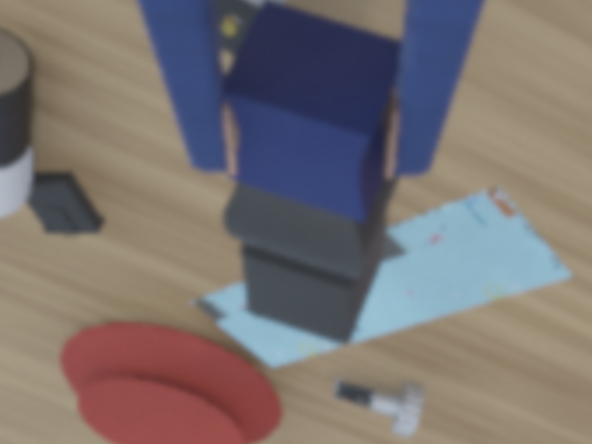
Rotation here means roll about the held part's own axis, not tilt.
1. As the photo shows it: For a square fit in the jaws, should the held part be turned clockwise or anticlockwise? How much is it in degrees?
20° anticlockwise
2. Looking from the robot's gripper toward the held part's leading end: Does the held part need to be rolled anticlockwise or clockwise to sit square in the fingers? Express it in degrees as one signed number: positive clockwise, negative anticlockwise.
-20
